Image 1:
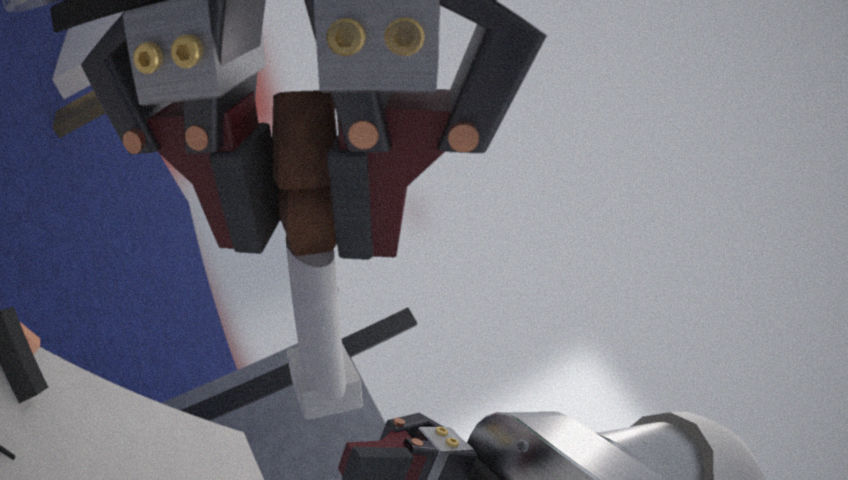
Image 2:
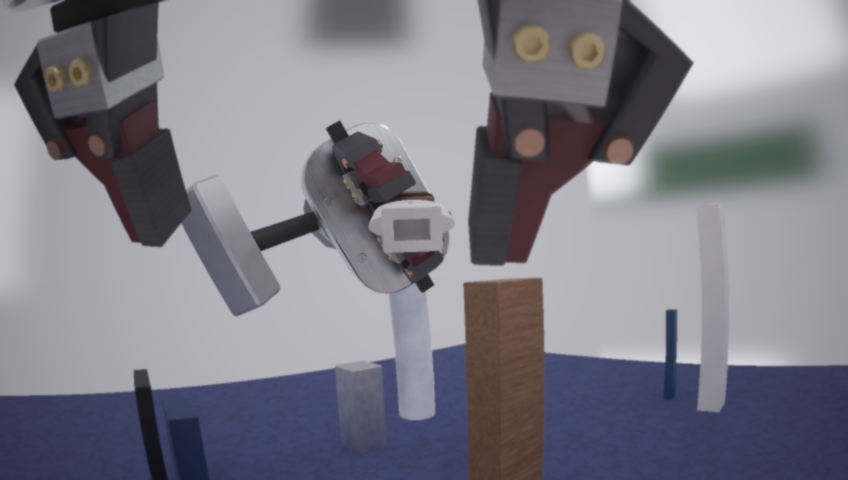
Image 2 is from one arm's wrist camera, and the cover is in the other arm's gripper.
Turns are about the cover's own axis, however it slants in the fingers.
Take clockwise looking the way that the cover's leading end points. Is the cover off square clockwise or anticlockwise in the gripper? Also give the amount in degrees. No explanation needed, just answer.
27° anticlockwise
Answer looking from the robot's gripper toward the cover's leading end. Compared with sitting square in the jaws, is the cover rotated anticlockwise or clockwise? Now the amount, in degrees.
27° anticlockwise
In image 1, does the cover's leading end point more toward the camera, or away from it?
away
